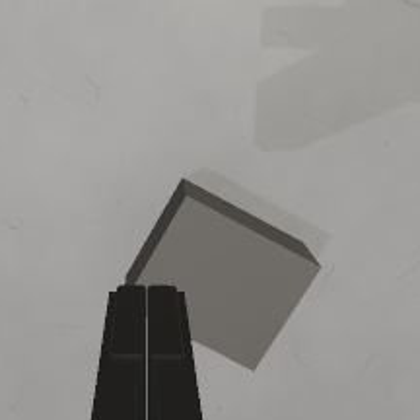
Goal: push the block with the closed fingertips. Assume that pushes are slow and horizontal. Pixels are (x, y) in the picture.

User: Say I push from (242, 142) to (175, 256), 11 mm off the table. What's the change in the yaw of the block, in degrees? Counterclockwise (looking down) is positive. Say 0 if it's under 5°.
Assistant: 43
